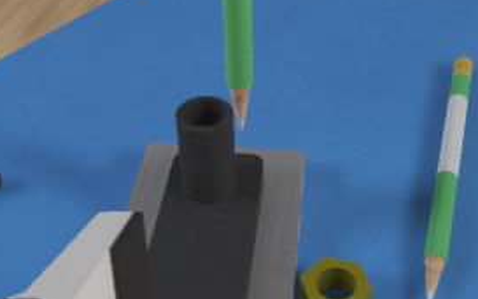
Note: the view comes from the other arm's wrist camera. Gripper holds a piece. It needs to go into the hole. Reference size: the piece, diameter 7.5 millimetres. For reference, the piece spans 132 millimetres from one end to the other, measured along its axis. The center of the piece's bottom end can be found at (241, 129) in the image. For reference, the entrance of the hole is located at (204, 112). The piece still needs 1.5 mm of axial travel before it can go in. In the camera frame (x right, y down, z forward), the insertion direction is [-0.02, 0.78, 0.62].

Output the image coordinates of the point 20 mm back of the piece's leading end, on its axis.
(239, 73)
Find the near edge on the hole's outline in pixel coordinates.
(204, 126)
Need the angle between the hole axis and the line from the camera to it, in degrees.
52
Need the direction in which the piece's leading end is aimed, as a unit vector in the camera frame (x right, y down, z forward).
[-0.02, 0.78, 0.62]
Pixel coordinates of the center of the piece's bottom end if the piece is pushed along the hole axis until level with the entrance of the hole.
(241, 133)
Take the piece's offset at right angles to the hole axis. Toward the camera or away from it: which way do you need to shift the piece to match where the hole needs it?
Away
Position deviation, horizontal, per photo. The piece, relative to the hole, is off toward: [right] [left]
Right
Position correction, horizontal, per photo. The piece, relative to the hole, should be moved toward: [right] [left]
Left
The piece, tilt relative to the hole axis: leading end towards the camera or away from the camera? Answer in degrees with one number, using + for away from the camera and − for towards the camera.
0
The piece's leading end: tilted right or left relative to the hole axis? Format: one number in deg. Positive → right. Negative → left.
0
